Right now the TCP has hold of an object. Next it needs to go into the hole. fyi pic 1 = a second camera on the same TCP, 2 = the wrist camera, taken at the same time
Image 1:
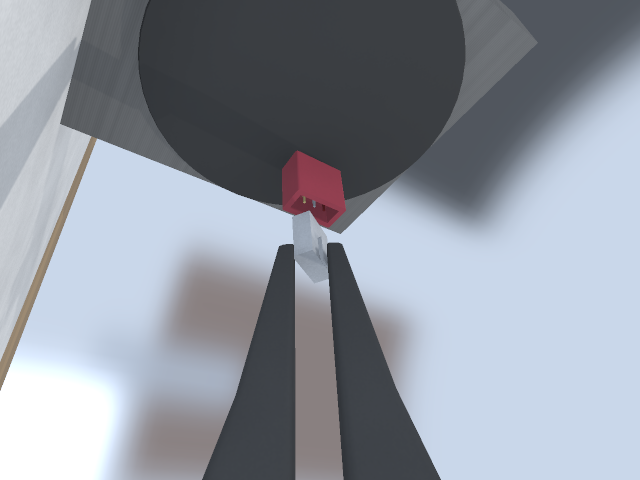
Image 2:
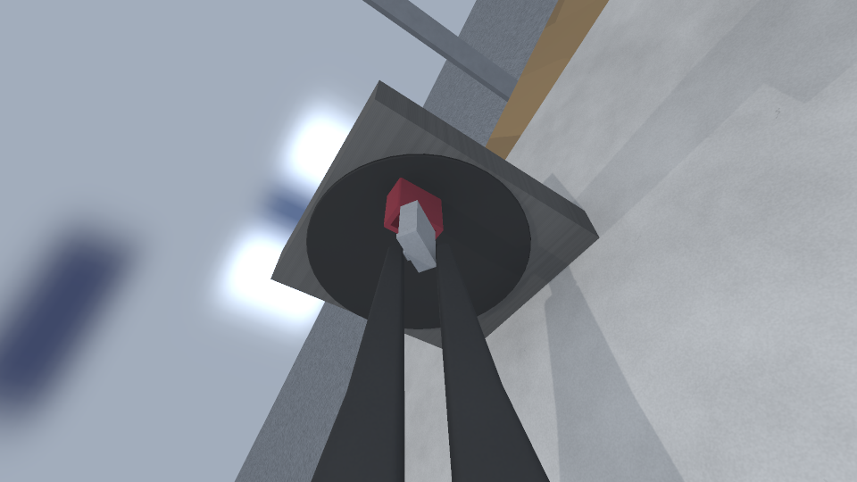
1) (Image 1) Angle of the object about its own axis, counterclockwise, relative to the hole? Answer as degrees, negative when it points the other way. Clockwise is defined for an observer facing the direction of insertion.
-32
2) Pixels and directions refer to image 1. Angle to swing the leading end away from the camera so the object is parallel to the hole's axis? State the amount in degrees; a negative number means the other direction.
-1
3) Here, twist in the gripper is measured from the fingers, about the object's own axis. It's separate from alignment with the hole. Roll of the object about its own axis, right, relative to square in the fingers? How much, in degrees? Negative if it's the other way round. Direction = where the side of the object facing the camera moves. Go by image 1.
-24
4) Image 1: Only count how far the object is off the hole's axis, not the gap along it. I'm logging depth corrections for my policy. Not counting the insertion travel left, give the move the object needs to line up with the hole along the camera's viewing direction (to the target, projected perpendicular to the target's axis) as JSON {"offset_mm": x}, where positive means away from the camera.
{"offset_mm": -5.9}
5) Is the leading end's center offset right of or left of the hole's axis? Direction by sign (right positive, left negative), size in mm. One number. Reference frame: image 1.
-2.1
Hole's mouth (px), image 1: x=314, y=209
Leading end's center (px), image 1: x=310, y=226
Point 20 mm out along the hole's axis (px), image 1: x=318, y=253
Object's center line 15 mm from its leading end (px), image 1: x=312, y=258
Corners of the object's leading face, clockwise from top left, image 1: x=292, y=216, x=309, y=209, x=326, y=235, x=310, y=241
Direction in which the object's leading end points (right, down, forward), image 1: [-0.08, -0.75, 0.65]
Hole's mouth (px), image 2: x=413, y=227
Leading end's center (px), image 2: x=418, y=218
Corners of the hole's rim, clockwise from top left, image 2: x=400, y=211, x=436, y=230, x=426, y=243, x=390, y=225
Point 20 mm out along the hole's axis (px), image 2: x=412, y=262
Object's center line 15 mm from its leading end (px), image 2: x=417, y=245
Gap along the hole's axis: 2.6 mm
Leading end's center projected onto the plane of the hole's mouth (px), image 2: x=418, y=214
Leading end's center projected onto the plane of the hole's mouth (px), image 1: x=309, y=221
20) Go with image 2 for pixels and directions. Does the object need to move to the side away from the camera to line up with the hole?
Yes
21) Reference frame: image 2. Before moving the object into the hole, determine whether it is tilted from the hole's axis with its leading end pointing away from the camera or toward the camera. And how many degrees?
Toward, 1°
